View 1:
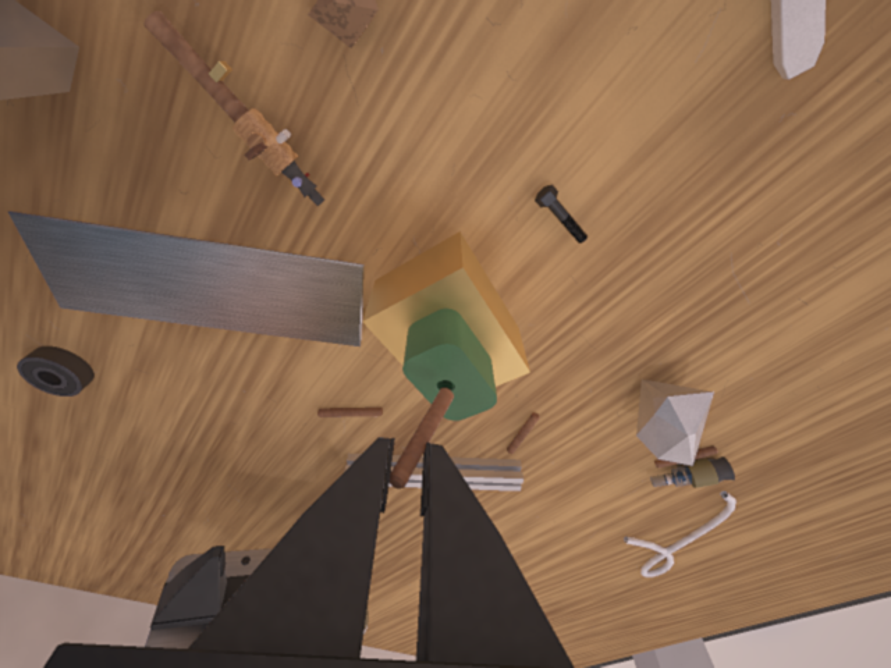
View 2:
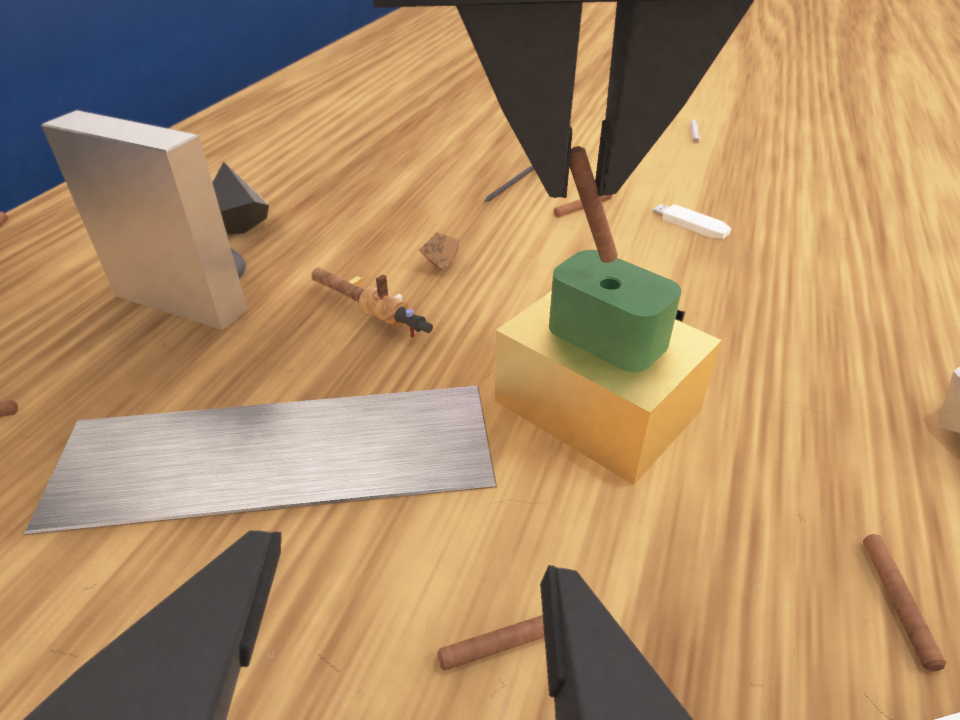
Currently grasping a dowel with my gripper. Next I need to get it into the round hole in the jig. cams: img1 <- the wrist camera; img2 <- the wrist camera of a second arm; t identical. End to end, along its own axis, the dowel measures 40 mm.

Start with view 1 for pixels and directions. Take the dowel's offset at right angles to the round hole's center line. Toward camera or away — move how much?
3.8 mm away from the camera.
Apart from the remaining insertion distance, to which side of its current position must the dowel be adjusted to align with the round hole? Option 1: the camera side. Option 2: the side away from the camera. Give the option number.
2
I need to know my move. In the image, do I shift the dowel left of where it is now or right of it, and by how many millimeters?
Left of it, 0.8 mm
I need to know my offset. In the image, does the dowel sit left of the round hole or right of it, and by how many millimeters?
Right of it, 0.8 mm
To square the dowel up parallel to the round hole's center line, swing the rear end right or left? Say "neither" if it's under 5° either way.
Right
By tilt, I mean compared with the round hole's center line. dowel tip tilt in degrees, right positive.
22
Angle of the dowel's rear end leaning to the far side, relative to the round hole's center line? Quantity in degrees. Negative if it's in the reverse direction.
-3
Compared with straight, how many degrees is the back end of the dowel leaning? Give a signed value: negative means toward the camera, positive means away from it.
-3°
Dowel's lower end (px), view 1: (447, 392)
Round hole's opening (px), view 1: (445, 387)
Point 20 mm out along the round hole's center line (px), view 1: (445, 429)
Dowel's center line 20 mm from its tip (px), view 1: (424, 433)
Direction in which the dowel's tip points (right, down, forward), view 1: [0.37, -0.52, 0.77]
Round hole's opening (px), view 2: (610, 283)
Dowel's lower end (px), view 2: (609, 258)
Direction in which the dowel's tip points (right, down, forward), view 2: [0.37, 0.67, 0.64]
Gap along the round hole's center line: 6.6 mm
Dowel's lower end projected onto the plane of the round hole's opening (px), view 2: (607, 276)
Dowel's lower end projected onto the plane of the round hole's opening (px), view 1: (447, 379)
